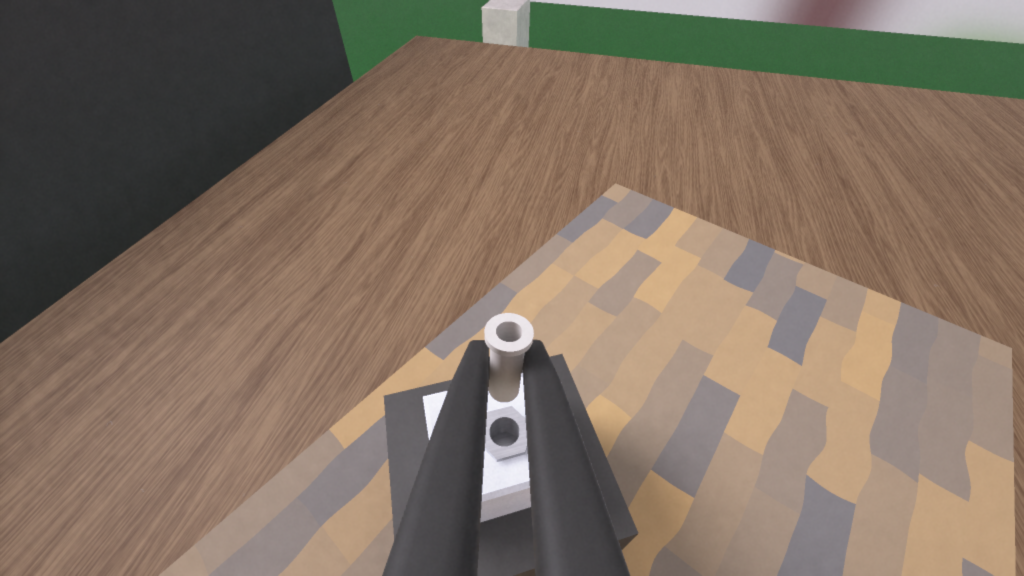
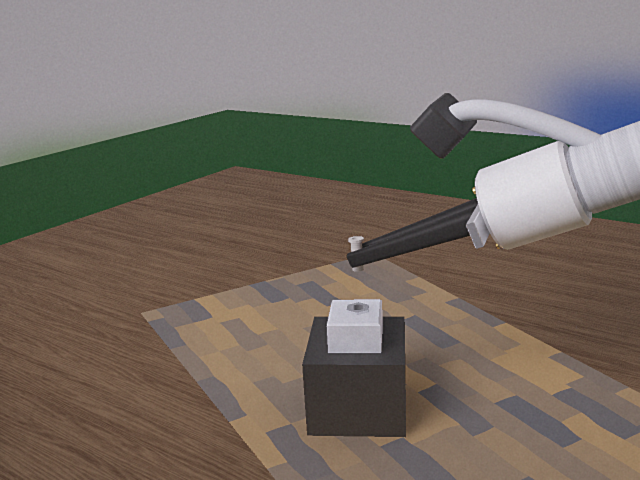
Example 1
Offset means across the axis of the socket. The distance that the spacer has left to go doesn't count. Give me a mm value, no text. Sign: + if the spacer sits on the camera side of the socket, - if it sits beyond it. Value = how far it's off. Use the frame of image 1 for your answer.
2

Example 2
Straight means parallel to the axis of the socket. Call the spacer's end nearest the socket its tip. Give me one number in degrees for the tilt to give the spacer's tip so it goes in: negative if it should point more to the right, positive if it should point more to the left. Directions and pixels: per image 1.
-3°

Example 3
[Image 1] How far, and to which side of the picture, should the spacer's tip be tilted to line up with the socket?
3° to the right

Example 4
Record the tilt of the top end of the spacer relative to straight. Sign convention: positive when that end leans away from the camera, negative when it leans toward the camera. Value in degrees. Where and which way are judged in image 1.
3°

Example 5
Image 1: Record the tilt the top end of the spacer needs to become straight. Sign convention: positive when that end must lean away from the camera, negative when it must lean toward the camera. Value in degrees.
-3°
